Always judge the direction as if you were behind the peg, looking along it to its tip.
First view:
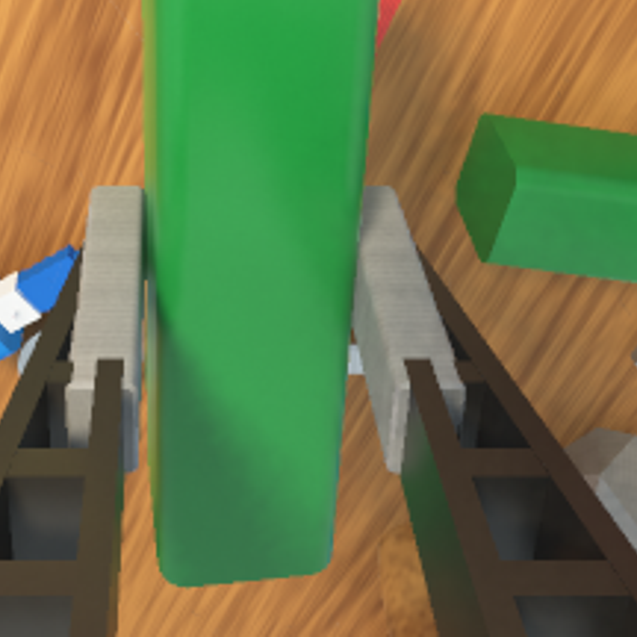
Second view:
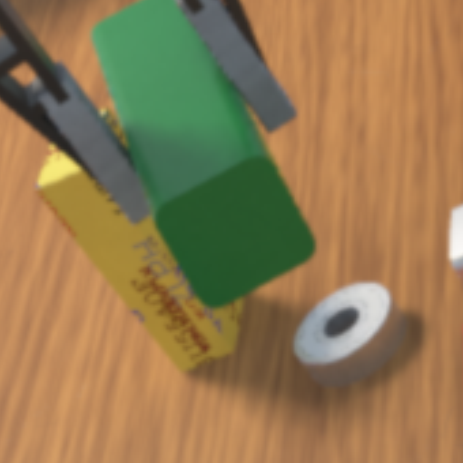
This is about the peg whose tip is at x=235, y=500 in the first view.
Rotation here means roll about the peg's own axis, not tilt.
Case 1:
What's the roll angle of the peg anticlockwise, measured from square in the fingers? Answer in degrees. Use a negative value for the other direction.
+6
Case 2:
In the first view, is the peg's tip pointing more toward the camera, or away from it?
Away
